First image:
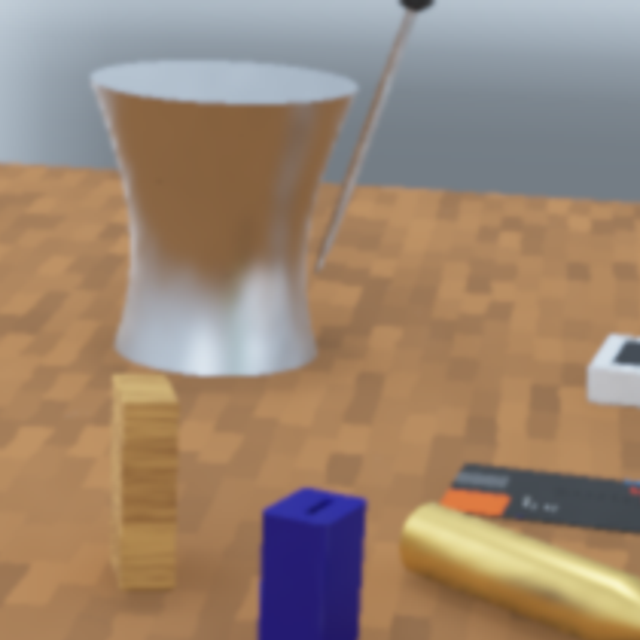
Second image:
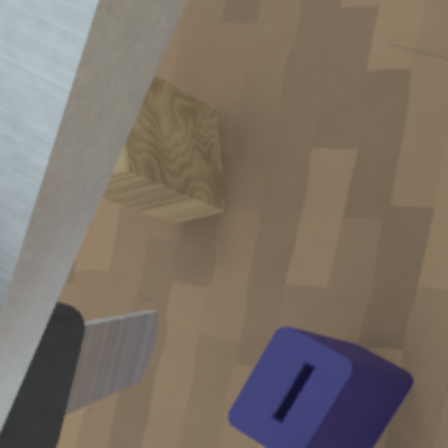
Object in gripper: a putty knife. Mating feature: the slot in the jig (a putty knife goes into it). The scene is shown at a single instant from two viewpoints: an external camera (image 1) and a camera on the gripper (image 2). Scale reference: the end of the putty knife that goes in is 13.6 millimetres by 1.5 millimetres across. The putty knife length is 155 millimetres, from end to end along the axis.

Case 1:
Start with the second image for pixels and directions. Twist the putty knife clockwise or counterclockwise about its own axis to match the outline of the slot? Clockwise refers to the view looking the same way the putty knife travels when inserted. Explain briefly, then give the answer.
Across its tip, its midline runs from (150, 354) to (155, 332)
Matched to the slot, that would run from (147, 353) to (158, 333)
So it's rolled about 14° counterclockwise
=> Clockwise
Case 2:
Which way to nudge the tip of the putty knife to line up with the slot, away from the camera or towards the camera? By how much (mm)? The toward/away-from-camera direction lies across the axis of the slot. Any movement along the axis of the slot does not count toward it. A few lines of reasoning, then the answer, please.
The second image: tip at (153, 343), slot at (292, 392)
The first image: tip at (316, 272), slot at (319, 505)
Let g be the gap along the axis, d the offset away from the second image's camera, and s the offset downward in the second image
s ≈ -5.3 mm
In the second image it looks 26.6 mm out along the axis: 0.36 g + 0.93 d + 0.02 s = 26.6
In the first image it looks 60.3 mm out along the axis: 0.95 g + 0.03 d - 0.31 s = 60.3
Solving: g = 61.6 mm, d = 4.9 mm
=> 4.9 mm towards
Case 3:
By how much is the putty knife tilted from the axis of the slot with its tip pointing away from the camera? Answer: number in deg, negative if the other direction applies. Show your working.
Tip at (153, 343)
50 mm back along its center line: (87, 364)
If it were straight, that would be at (4, 315)
The difference has a component of 80.6 px towards the camera
At about 5.4 px/mm, that's 80.6 / 5.4 = 14.9 mm
Its tail end leans asin(14.9 / 50) = 17° that way, so its tip points away from the camera
=> 17
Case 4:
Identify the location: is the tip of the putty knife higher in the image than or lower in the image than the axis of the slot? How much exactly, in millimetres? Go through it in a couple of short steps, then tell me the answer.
Tip at (153, 343), slot at (292, 392)
Gap along the axis ≈ 61.6 mm
Pushed straight in, it lands at (278, 366)
Its miss has a component of 23.0 px up in the image
Scale that way ≈ 4.33 px/mm
Offset = 23.0 / 4.33 = 5.3 mm
=> 5.3 mm higher
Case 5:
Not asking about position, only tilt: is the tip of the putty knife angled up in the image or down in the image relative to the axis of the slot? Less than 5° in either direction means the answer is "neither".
Up
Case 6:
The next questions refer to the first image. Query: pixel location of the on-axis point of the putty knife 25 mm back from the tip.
(348, 184)
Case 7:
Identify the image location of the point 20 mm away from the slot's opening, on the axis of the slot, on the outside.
(323, 433)
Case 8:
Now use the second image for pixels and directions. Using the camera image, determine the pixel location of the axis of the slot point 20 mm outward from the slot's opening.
(257, 387)
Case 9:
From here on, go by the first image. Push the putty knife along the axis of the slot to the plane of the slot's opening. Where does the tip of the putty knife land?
(305, 498)
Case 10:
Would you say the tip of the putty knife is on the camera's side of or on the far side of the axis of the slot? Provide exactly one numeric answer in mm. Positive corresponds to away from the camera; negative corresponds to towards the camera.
5.8
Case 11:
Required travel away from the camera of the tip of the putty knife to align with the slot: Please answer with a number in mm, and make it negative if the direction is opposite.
-5.8
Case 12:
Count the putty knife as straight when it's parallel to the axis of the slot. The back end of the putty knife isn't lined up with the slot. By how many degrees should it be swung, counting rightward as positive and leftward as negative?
-17°
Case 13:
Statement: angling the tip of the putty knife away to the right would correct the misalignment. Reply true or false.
true
